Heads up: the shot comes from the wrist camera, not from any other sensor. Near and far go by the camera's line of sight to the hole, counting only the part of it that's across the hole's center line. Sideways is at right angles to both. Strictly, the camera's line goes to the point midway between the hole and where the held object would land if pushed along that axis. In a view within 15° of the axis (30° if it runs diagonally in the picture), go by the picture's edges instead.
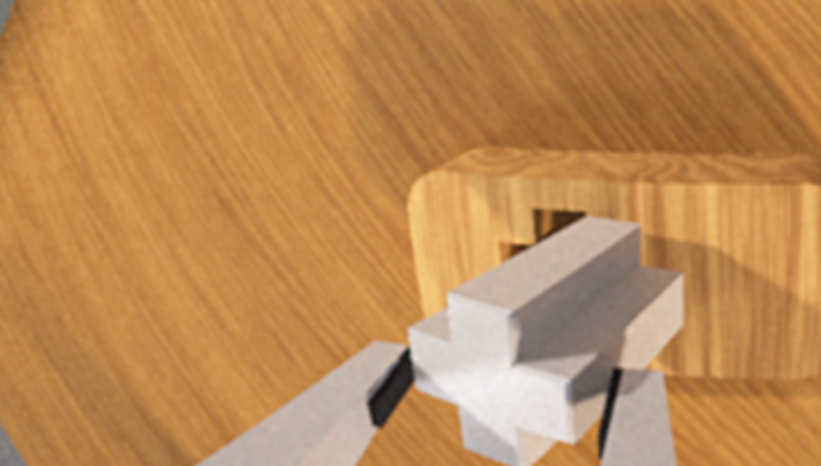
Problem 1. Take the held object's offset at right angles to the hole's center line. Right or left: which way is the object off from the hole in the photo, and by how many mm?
Right, 12.5 mm
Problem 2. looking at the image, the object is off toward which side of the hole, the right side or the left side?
the right side
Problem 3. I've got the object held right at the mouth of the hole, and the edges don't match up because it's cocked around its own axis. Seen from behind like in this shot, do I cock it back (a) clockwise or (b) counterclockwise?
b
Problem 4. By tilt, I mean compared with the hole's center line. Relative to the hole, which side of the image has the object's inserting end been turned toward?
Right
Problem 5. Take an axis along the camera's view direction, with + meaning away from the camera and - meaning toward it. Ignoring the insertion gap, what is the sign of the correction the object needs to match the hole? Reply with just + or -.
+
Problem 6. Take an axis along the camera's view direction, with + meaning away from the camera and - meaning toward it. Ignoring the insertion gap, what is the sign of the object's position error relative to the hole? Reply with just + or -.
-
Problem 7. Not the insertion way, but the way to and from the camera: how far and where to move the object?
10.7 mm farther from the camera
